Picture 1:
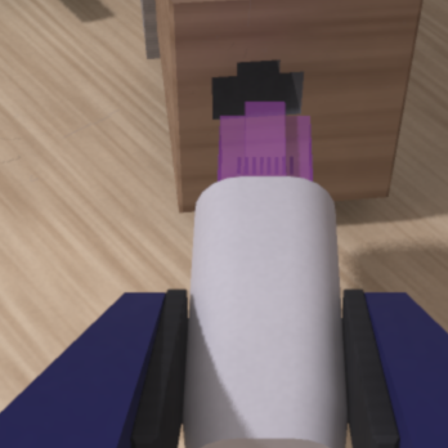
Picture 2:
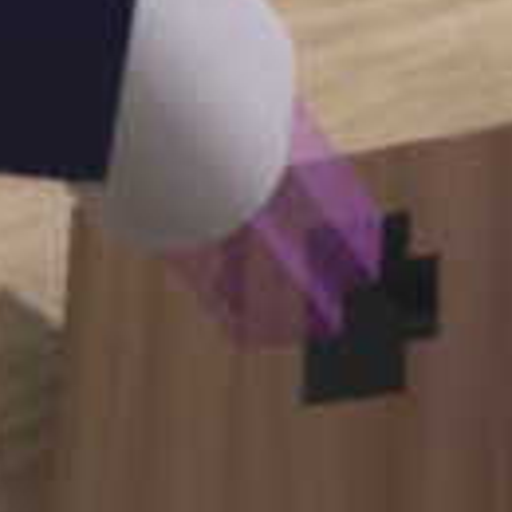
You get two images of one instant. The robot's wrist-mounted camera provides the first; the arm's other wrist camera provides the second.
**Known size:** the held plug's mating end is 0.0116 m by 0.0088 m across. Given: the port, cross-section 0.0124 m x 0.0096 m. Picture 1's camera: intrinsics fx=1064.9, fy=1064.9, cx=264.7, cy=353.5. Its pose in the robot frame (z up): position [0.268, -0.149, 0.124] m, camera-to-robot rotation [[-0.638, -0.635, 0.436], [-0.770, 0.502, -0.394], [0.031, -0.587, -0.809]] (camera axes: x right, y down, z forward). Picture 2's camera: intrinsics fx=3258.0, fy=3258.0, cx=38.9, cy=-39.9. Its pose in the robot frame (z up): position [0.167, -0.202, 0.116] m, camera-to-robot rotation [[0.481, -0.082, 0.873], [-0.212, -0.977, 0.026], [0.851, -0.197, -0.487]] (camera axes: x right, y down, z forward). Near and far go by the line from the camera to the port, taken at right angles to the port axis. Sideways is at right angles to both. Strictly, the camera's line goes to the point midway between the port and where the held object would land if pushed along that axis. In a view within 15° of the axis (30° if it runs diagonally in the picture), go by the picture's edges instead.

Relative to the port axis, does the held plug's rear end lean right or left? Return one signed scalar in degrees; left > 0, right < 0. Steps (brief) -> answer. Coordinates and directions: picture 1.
Tip at (265, 134)
30 mm back along its center line: (265, 303)
If it were straight, that would be at (300, 313)
The difference has a component of 32.1 px left
At about 8.75 px/mm, that's 32.1 / 8.75 = 3.7 mm
Its rear end leans asin(3.7 / 30) = 7° that way, so its tip points right
Answer: 7
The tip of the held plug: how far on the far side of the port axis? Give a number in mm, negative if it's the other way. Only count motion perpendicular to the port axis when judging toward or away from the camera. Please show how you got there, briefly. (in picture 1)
Picture 1: tip at (265, 134), port at (257, 96)
Picture 2: tip at (297, 263), port at (354, 308)
Let g be the gap along the axis, d the offset away from picture 1's camera, and s the offset to the right in picture 1
s ≈ 0.0 mm
In picture 1 it looks 5.1 mm out along the axis: 0.66 g + 0.75 d = 5.1
In picture 2 it looks 0.0 mm across the axis (down is positive): 0.8 d + 0.6 s = 0.0
Solving: g = 7.7 mm, d = 0.0 mm
Answer: 0.0
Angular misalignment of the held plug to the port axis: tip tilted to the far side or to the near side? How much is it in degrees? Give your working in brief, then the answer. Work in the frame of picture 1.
Tip at (265, 134)
30 mm back along its center line: (265, 303)
If it were straight, that would be at (300, 313)
The difference has a component of 14.2 px to the near side
At about 5.35 px/mm, that's 14.2 / 5.35 = 2.7 mm
Its rear end leans asin(2.7 / 30) = 5° that way, so its tip points to the far side
Answer: Far side, 5 degrees
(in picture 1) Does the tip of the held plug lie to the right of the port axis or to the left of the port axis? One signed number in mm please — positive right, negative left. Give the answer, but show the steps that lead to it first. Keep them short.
Tip at (265, 134), port at (257, 96)
Gap along the axis ≈ 7.7 mm
Pushed straight in, it lands at (257, 96)
Its miss has a component of 0.2 px right
Scale that way ≈ 7.38 px/mm
Offset = 0.2 / 7.38 = 0.0 mm
Answer: 0.0
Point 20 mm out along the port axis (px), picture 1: (278, 202)
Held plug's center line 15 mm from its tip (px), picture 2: (196, 131)
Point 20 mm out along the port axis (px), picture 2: (200, 182)
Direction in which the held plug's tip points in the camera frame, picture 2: [0.45, 0.57, 0.68]
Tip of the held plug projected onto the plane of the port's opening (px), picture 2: (354, 309)
